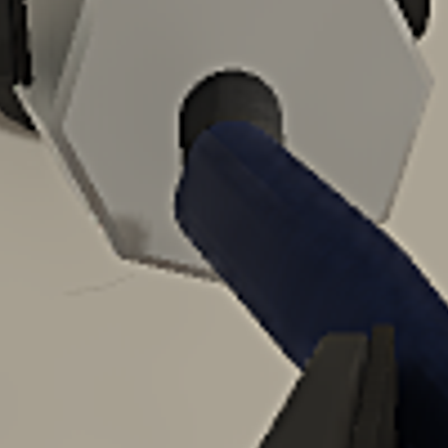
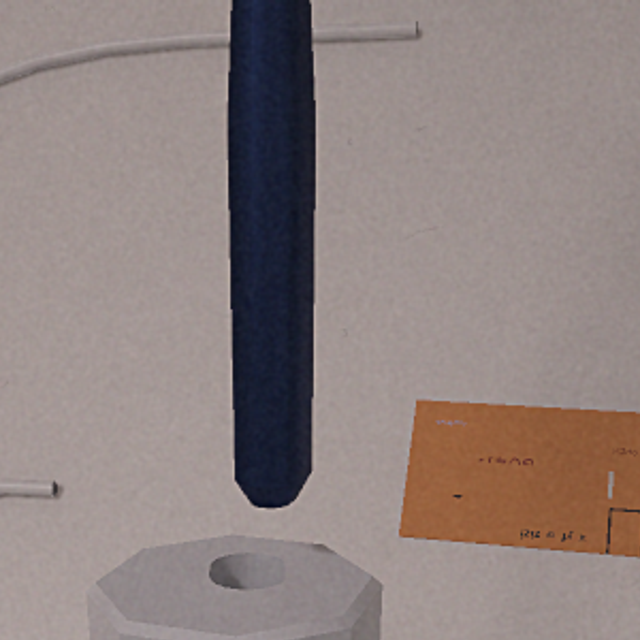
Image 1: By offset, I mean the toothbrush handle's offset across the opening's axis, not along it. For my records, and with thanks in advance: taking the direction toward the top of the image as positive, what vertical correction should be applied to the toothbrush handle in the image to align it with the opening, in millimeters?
+1.5 mm
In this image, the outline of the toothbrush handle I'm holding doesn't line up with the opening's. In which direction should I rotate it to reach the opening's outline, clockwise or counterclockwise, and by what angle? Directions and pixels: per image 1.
Counterclockwise, 24°.
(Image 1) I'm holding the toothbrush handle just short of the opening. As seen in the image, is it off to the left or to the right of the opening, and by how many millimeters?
To the left, 4.0 mm
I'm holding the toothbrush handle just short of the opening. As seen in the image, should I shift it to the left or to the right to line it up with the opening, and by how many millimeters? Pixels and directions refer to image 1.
To the right, 4.0 mm
